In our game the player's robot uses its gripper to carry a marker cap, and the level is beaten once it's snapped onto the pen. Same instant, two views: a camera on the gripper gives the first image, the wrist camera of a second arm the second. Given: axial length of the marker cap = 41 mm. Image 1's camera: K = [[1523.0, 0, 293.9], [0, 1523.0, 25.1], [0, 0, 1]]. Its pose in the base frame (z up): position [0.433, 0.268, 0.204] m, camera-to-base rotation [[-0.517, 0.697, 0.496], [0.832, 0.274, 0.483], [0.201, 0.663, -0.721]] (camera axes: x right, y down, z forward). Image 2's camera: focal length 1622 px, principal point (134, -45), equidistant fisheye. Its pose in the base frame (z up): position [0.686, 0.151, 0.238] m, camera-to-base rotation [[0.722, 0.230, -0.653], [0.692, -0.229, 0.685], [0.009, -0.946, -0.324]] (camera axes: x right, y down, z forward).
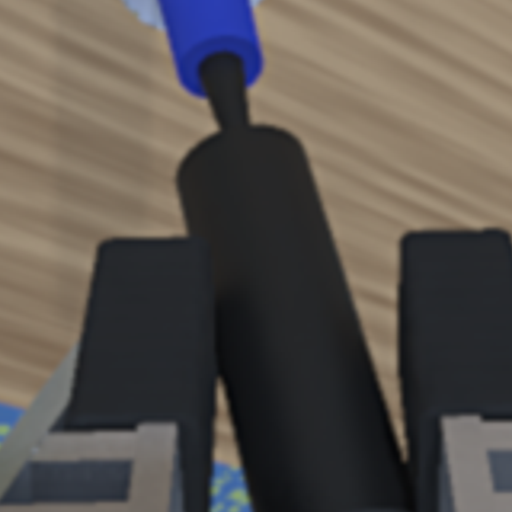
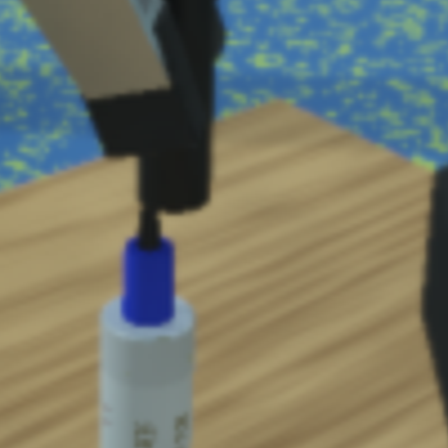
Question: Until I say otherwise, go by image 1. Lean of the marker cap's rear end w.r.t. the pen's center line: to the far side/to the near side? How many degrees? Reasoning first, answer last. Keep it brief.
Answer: If it were straight, the marker cap would be seen about 49° from end-on
It's seen about 49° from end-on
Its rear end leans 49 - 49 = 0°
Answer: 0°

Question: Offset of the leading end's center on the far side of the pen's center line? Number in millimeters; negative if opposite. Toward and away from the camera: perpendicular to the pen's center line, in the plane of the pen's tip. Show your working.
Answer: Image 1: leading end at (241, 168), pen at (237, 136)
Image 2: leading end at (173, 198), pen at (149, 198)
Let g be the gap along the axis, d the offset away from image 1's camera, and s the offset to the right in image 1
s ≈ -0.4 mm
In image 1 it looks 3.1 mm out along the axis: 0.74 g + 0.68 d = 3.1
In image 2 it looks 4.2 mm across the axis (right is positive): 1.0 d + 0.06 s = 4.2
Solving: g = 0.3 mm, d = 4.2 mm
Answer: 4.2

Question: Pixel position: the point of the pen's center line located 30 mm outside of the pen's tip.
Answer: (302, 404)

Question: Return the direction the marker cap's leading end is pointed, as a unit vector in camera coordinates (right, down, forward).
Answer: [-0.23, -0.66, 0.72]

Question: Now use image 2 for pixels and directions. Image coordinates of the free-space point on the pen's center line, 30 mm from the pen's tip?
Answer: (151, 39)

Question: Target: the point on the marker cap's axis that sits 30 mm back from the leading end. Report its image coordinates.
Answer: (178, 37)

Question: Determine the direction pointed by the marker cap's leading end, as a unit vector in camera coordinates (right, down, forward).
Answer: [-0.02, 0.95, 0.30]

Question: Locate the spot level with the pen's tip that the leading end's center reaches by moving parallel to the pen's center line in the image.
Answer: (173, 200)

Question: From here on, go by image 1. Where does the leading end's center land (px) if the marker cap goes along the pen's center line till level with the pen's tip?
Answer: (240, 166)

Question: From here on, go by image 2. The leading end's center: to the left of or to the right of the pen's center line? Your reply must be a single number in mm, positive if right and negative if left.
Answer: 4.2

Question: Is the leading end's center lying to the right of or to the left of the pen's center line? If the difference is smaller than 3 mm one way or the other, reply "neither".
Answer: Right
